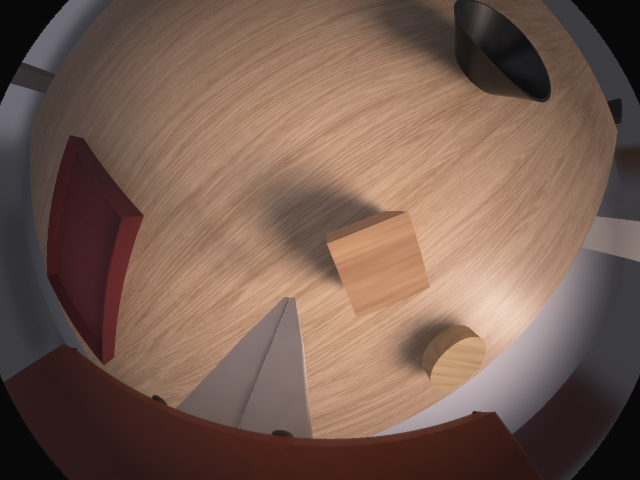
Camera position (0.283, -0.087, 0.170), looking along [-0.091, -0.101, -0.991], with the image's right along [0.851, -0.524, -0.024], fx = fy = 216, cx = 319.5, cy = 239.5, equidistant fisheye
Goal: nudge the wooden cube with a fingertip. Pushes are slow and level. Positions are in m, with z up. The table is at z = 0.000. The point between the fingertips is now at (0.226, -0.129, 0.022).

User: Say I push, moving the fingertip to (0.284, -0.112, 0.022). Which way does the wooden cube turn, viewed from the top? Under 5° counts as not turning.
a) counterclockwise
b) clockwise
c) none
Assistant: b

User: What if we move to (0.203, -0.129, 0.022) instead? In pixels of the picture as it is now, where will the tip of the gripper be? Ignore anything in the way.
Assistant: (265, 313)

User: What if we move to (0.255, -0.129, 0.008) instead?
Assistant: (322, 276)

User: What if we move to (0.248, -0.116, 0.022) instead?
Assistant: (304, 271)

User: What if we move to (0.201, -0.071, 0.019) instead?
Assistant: (223, 250)

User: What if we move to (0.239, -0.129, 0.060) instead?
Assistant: (298, 316)

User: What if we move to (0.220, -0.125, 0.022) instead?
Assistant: (280, 299)
